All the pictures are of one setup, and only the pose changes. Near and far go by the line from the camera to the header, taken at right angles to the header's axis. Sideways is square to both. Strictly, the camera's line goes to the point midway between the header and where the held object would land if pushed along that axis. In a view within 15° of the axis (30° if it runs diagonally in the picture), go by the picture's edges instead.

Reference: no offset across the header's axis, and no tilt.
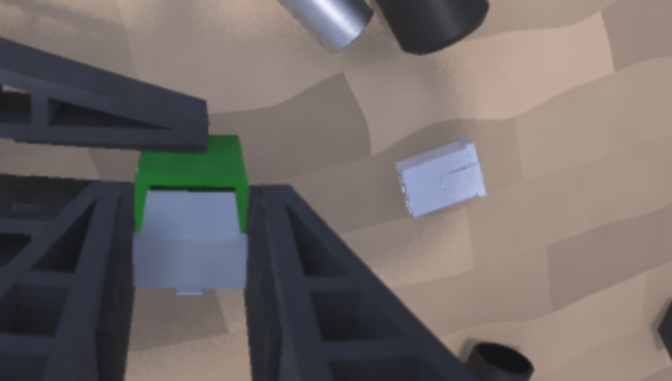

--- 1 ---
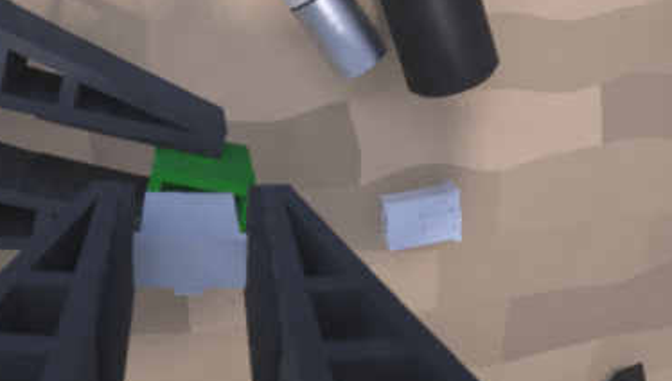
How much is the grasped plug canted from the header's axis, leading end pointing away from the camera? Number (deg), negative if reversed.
0.8

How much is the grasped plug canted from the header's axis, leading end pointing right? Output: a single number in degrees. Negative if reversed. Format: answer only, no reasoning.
-0.8
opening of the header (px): x=199, y=208

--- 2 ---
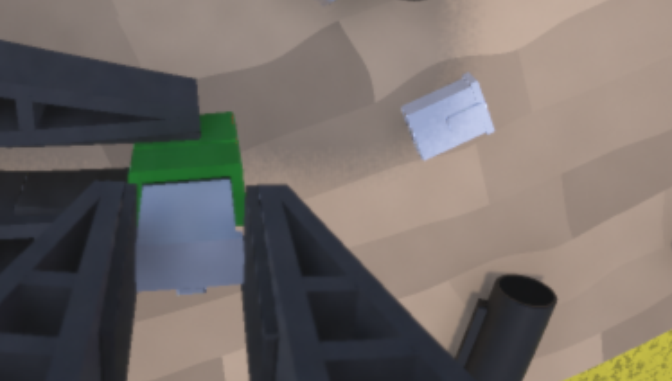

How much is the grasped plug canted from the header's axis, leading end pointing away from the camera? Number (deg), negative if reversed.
0.0

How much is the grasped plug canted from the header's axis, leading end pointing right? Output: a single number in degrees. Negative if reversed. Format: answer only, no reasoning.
0.1
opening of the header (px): x=188, y=199

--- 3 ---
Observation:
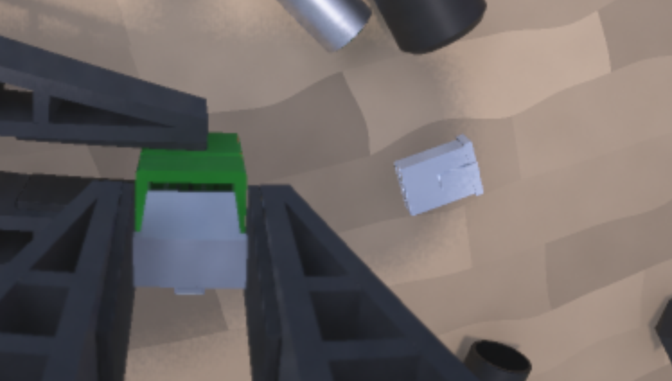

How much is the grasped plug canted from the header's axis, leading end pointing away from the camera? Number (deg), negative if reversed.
0.0

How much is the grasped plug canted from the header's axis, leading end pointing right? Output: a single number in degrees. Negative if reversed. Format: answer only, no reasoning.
0.0
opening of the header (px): x=190, y=203

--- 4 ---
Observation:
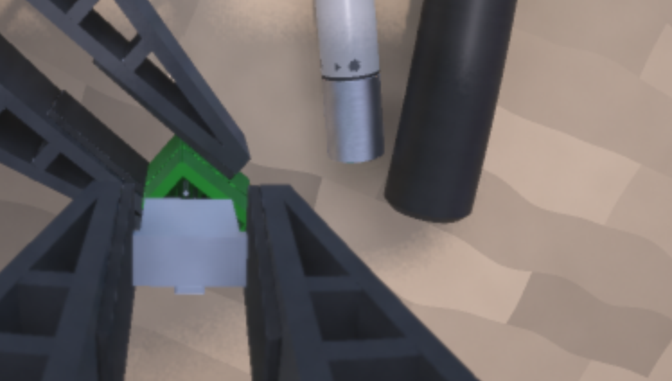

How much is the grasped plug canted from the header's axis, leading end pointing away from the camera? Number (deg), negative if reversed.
4.1

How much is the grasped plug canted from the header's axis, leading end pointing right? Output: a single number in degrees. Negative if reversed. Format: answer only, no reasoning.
-0.9
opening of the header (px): x=200, y=215

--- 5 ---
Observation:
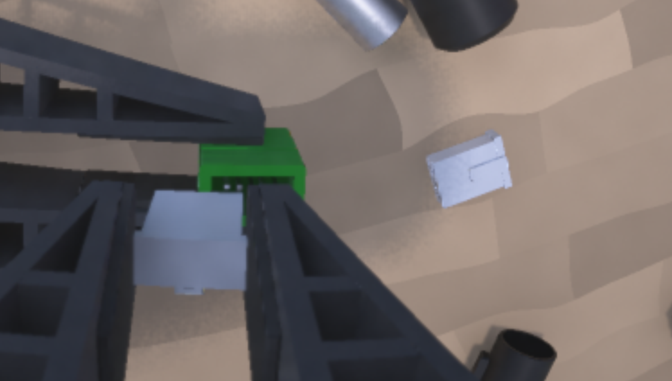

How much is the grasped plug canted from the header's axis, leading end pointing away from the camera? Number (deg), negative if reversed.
0.4

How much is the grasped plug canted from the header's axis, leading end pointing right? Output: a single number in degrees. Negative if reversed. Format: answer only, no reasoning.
4.0
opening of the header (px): x=252, y=196

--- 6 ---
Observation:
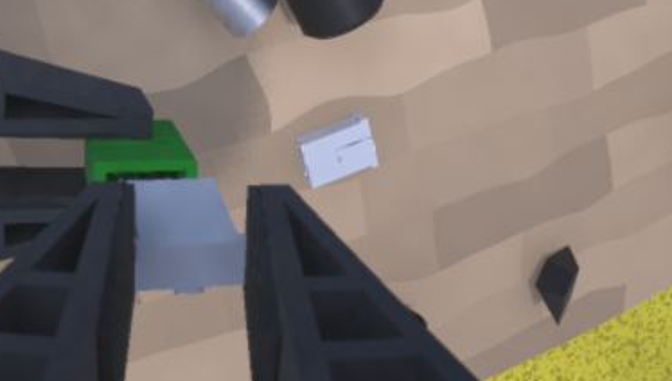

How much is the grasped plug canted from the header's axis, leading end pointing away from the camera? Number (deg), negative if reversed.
-5.1

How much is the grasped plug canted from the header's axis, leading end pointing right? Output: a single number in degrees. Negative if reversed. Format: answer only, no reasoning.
3.6
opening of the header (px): x=146, y=190

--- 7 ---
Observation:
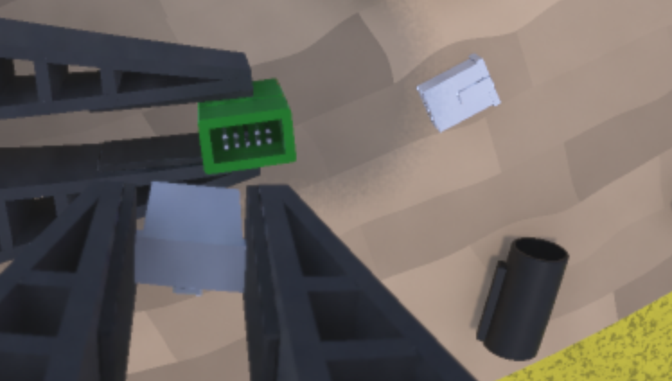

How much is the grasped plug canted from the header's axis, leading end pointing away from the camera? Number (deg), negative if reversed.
-1.9

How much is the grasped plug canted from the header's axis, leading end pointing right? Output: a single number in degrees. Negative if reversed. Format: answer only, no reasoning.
1.8
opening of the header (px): x=247, y=141
